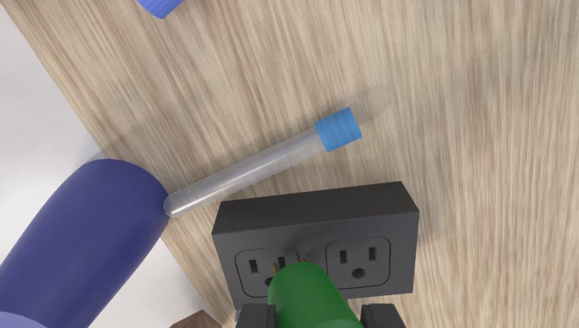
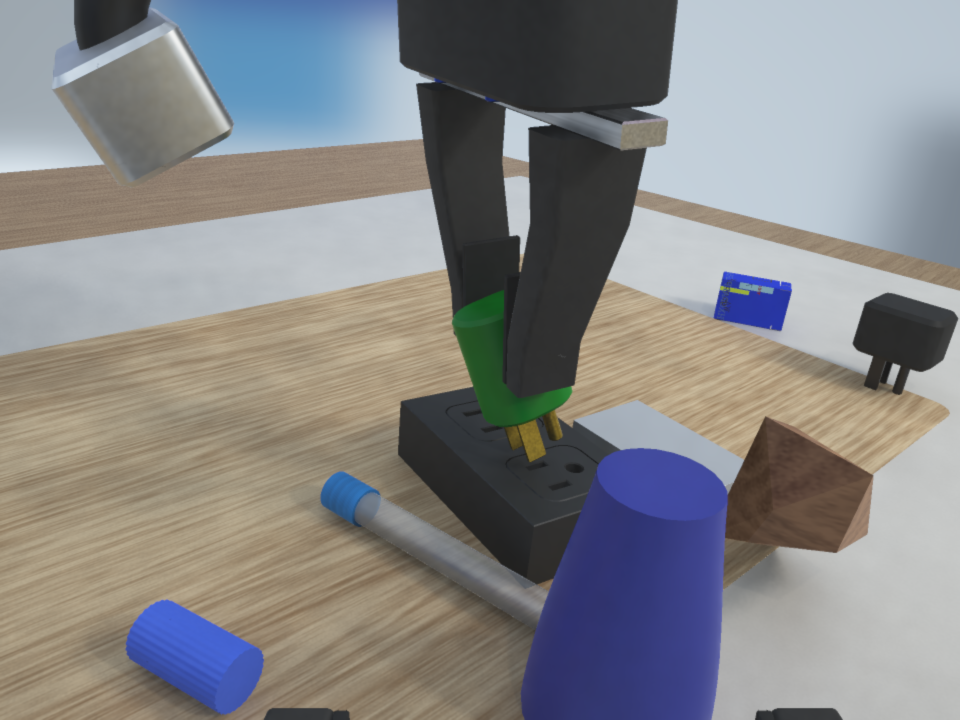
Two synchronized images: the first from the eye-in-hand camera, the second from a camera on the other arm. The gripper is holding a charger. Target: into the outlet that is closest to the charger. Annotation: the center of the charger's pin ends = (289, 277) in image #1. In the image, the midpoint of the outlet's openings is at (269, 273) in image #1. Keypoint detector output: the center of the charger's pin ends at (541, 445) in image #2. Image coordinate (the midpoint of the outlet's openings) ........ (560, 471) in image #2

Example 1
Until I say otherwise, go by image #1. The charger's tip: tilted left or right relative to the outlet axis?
Left
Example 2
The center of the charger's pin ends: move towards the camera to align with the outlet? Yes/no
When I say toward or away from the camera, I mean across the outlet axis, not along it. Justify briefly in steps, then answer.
Image #1: tip at (289, 277), outlet at (269, 273)
Image #2: tip at (541, 445), outlet at (560, 471)
Let g be the gap along the axis, d the offset away from image #1's camera, and s the offset to the right in image #1
s ≈ 8.9 mm
In image #1 it looks 1.5 mm out along the axis: 0.74 g + 0.67 d - 0.03 s = 1.5
In image #2 it looks -7.5 mm across the axis (right is positive): 0.84 d - 0.55 s = -7.5
Solving: g = 5.2 mm, d = -3.1 mm
Answer: No
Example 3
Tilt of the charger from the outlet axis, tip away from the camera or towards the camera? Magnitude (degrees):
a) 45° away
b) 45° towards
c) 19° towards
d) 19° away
d
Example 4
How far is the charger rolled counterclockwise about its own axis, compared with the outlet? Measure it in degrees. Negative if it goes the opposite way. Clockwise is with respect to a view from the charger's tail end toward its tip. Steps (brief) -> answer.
Across its tip, its midline runs from (273, 280) to (305, 275)
Matched to the outlet, that would run from (273, 282) to (305, 273)
So it's rolled about 7° clockwise
Answer: -7
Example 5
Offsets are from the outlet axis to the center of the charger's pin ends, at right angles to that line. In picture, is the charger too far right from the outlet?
Yes
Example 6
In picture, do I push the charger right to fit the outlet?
No
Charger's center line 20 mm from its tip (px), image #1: (302, 304)
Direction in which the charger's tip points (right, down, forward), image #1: [-0.23, -0.16, 0.96]
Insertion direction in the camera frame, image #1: [-0.01, -0.48, 0.88]
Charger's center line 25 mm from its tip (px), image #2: (520, 379)
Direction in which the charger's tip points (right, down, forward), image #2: [0.30, 0.89, 0.34]
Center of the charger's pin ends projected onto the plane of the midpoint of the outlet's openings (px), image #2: (539, 458)
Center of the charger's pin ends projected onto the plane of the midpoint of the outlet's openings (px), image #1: (289, 268)
